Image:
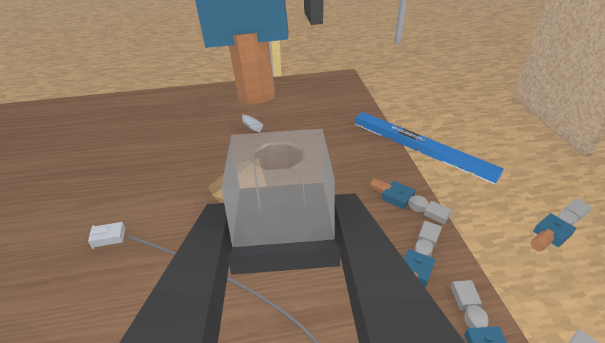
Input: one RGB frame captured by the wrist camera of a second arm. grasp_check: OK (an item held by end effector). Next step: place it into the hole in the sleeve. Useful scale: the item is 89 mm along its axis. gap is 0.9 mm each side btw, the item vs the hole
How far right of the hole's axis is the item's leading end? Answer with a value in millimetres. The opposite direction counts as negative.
-4.4
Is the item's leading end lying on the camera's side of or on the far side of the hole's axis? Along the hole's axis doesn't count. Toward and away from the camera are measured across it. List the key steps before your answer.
Tip at (257, 97), hole at (277, 154)
Gap along the axis ≈ 4.7 mm
Pushed straight in, it lands at (258, 110)
Its miss has a component of 45.7 px away from the camera
Scale that way ≈ 1.43 px/mm
Offset = 45.7 / 1.43 = 32.0 mm
Final answer: Far side
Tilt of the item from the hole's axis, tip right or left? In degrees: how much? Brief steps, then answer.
Tip at (257, 97)
20 mm back along its center line: (247, 37)
If it were straight, that would be at (250, 38)
The difference has a component of 3.0 px left
At about 3.17 px/mm, that's 3.0 / 3.17 = 0.9 mm
Its back end leans asin(0.9 / 20) = 3° that way, so its tip points right
Final answer: 3 degrees right
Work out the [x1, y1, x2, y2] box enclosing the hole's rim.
[252, 142, 302, 168]
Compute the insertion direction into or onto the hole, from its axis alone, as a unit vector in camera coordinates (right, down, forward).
[0.04, 0.84, 0.54]
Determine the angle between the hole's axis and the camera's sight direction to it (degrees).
60
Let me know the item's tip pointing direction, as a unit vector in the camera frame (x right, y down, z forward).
[0.10, 0.86, 0.50]
